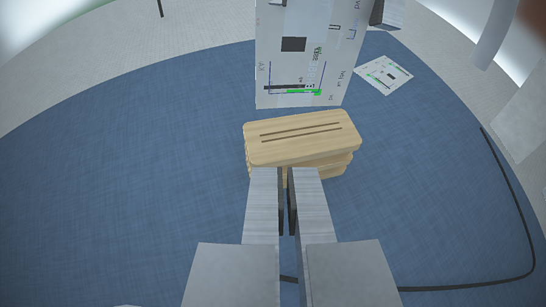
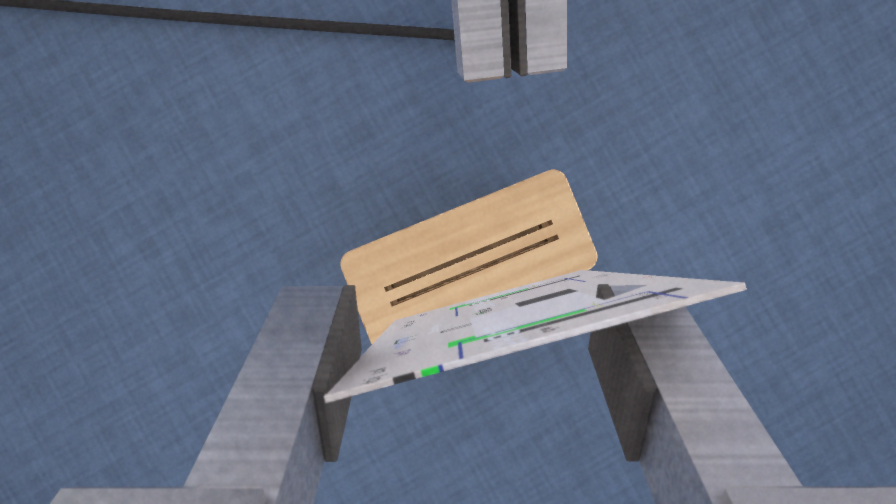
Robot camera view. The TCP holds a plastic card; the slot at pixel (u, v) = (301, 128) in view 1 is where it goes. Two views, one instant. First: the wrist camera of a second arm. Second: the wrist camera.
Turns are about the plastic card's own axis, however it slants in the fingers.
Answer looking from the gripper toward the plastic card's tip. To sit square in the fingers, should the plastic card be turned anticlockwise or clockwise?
clockwise

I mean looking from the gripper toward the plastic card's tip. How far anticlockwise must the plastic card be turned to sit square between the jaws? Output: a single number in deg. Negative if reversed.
-15
